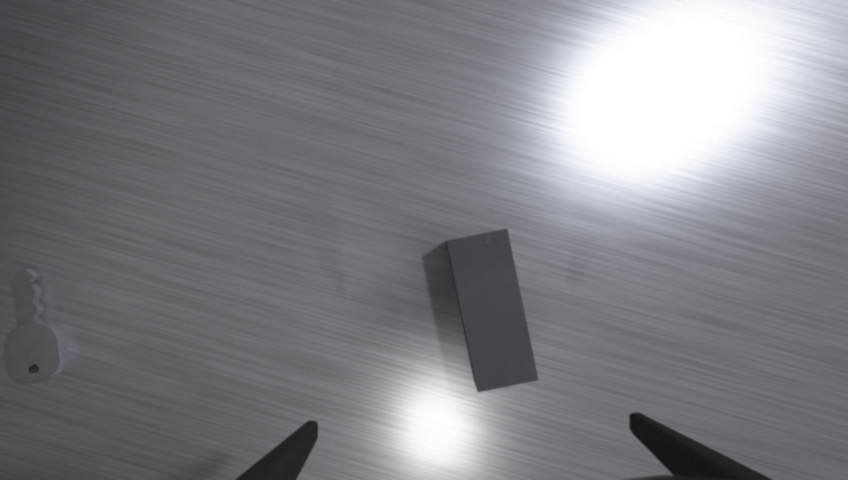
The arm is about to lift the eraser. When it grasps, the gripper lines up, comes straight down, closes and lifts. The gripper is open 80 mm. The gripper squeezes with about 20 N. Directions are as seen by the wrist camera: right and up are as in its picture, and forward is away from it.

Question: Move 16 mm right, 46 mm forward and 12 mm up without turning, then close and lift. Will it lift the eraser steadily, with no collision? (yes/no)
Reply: yes
